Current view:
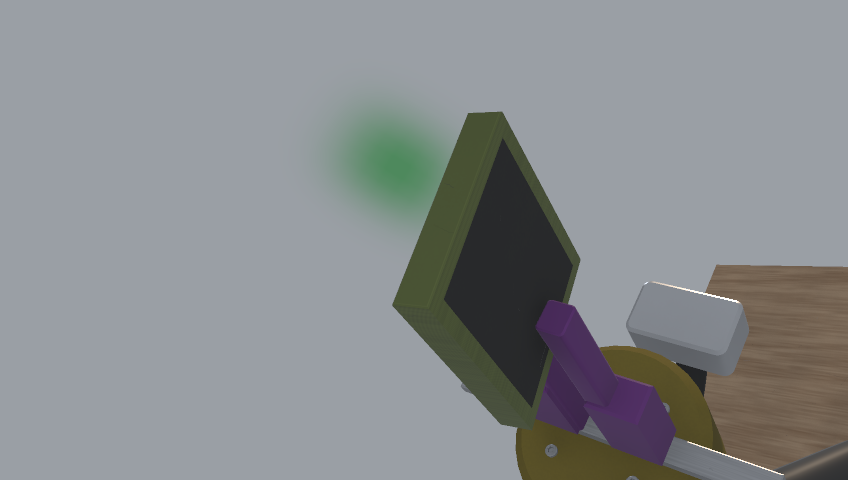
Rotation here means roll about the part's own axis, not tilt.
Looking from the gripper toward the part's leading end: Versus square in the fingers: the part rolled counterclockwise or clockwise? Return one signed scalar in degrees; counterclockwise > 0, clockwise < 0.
-10

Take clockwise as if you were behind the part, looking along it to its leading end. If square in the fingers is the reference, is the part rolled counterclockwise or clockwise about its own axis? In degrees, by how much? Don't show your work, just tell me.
10 degrees clockwise

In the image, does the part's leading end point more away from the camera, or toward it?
Toward

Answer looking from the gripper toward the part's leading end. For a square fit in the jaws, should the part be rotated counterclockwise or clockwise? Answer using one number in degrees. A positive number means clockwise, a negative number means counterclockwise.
-10
